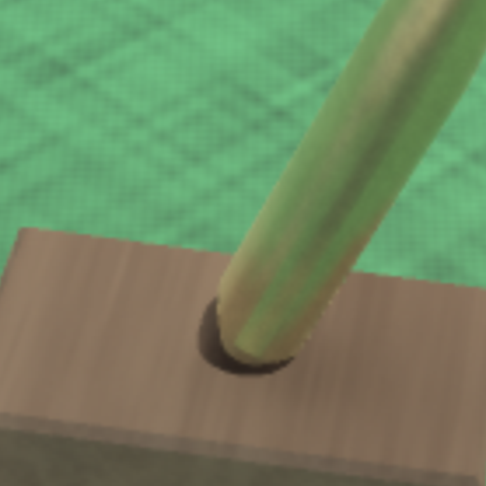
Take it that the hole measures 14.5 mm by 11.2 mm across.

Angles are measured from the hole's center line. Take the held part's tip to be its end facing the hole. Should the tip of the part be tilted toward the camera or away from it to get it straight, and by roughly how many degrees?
Toward the camera, 4°
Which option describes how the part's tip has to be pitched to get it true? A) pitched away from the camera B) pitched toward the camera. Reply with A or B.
B
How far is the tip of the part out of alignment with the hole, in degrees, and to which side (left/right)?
21 degrees, left
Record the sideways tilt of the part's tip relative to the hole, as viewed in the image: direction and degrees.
Left, 21°
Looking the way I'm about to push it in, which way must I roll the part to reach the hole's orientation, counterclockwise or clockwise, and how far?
Clockwise, 9°.
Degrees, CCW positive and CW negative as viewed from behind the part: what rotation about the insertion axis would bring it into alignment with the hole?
-9°
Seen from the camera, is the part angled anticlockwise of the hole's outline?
Yes
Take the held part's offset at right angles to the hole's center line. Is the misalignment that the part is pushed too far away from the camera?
No
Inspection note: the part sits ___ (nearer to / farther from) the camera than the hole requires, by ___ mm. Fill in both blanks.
Nearer to, 4.4 mm
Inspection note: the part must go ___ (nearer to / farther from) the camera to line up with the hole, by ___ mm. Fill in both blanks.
Farther from, 4.4 mm
